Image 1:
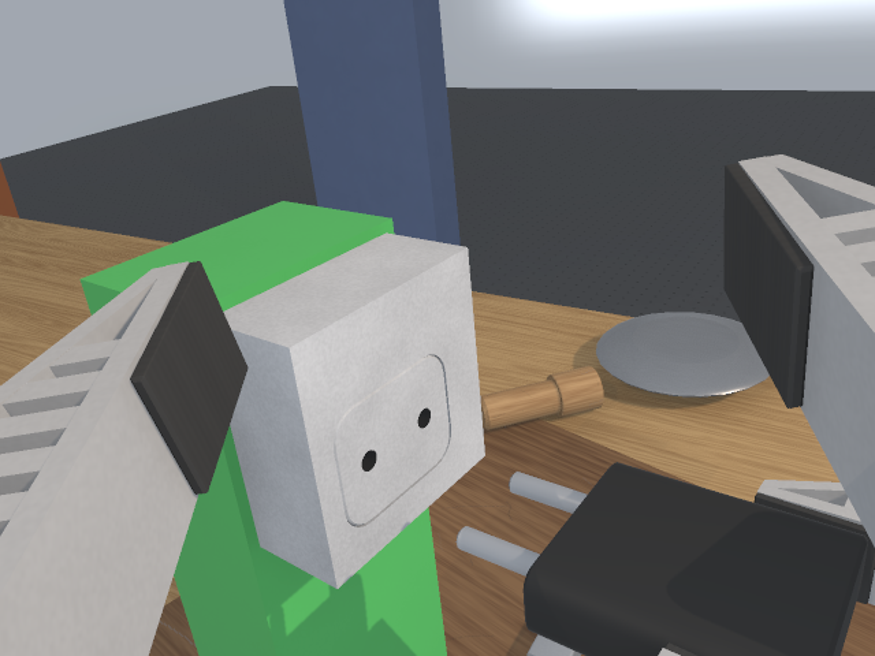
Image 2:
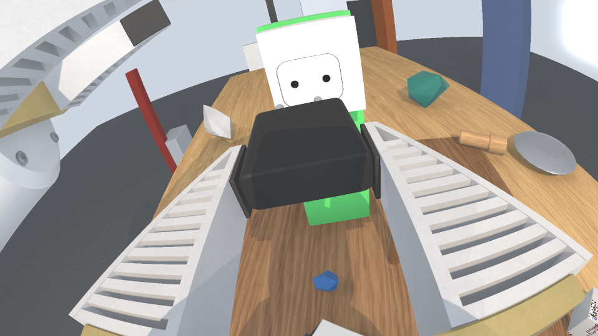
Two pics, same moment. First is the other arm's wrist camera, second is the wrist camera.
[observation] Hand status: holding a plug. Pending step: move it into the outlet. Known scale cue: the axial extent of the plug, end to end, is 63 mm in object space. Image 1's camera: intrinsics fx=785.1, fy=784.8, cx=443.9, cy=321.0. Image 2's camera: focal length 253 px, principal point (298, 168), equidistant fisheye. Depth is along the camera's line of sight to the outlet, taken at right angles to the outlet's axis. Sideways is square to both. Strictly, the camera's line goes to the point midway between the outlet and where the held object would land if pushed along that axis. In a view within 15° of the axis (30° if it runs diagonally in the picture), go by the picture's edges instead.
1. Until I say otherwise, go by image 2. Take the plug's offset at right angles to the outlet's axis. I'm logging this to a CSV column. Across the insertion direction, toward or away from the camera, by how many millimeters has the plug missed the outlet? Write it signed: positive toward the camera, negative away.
-2.8

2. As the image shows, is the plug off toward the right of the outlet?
No

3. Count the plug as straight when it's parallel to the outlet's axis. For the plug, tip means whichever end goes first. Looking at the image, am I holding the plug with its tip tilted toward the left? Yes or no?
Yes

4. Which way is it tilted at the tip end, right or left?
left

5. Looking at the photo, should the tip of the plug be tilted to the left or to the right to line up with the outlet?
To the right.
